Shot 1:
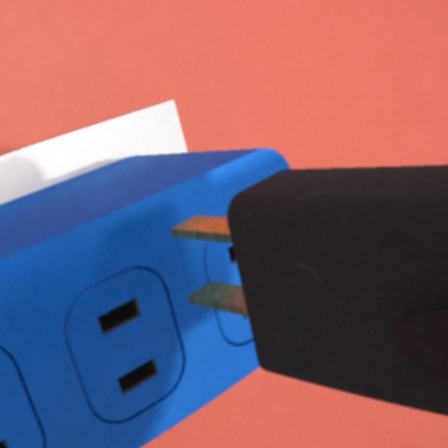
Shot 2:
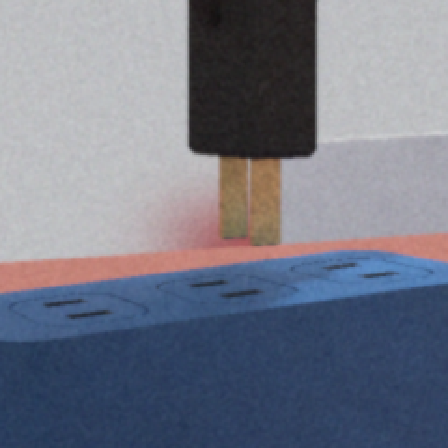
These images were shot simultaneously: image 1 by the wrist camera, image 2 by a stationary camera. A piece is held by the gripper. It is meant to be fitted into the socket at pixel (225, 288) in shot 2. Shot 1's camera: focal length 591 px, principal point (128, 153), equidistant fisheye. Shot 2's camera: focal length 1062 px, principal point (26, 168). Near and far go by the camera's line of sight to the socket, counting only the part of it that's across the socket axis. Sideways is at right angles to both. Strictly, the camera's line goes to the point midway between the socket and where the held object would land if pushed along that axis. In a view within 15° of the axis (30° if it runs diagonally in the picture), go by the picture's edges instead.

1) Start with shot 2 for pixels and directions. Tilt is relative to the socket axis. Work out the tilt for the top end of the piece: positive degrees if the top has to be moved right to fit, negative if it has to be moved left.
-3°
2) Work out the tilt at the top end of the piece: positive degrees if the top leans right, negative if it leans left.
+3°
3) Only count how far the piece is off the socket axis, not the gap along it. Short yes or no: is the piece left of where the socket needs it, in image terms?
No
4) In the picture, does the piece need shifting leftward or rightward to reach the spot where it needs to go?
It needs shifting leftward.
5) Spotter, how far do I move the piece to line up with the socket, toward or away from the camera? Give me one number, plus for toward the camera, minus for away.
+17.5 mm
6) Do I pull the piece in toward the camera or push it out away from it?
Pull it in toward the camera, 17.5 mm.
